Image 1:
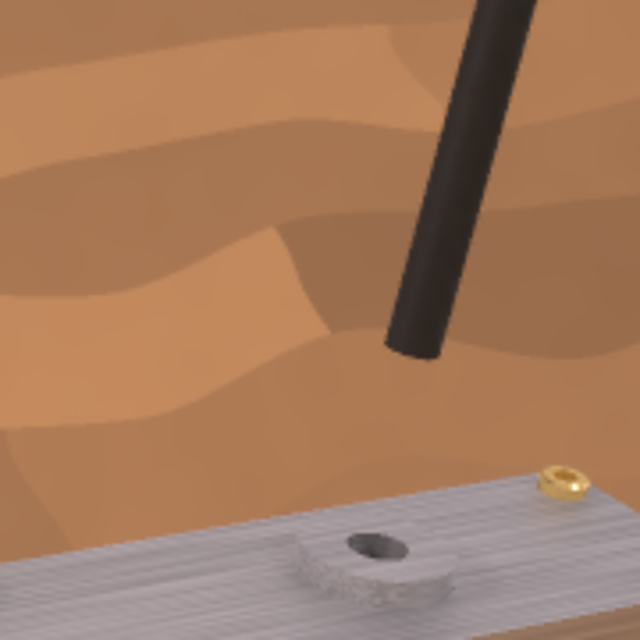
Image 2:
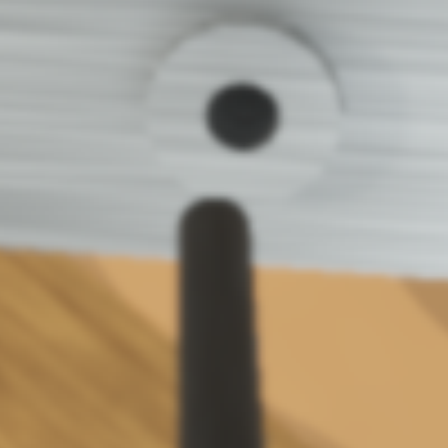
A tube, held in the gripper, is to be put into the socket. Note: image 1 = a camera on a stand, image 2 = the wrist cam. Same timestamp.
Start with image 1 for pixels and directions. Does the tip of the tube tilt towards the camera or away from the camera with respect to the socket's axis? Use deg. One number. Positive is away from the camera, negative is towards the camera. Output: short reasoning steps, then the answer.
If it were straight, the tube would be seen about 69° from end-on
It's seen about 73° from end-on
Its back end leans 73 - 69 = 4° away from the camera, so its tip points towards the camera
So: -4
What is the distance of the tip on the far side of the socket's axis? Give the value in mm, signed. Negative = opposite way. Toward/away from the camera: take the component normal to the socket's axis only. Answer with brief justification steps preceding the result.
Image 1: tip at [412, 348], socket at [378, 546]
Image 2: tip at [214, 230], socket at [242, 117]
Let g be the gap along the axis, d the offset away from image 1's camera, and s the offset to the right in image 1
s ≈ -0.7 mm
In image 1 it looks 24.4 mm out along the axis: 0.92 g + 0.4 d = 24.4
In image 2 it looks 10.8 mm out along the axis: 0.4 g - 0.72 d + 0.57 s = 10.8
Solving: g = 26.8 mm, d = -0.7 mm
So: -0.7
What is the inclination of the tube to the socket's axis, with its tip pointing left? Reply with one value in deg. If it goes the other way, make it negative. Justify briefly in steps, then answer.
Tip at [412, 348]
30 mm back along its center line: [475, 115]
If it were straight, that would be at [459, 116]
The difference has a component of 15.9 px right
At about 8.41 px/mm, that's 15.9 / 8.41 = 1.9 mm
Its back end leans asin(1.9 / 30) = 4° that way, so its tip points left
So: 4
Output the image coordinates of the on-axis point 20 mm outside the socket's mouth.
[407, 399]
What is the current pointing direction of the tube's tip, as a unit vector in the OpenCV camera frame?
[-0.23, 0.88, 0.41]
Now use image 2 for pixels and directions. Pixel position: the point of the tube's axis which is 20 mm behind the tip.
[217, 335]
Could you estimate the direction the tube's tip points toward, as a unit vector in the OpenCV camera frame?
[0.02, -0.38, 0.93]
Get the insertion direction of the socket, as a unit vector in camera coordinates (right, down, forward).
[0.10, -0.37, 0.92]
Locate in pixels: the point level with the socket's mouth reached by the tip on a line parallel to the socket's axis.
[233, 115]
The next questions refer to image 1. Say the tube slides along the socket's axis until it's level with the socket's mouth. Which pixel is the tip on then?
[372, 547]
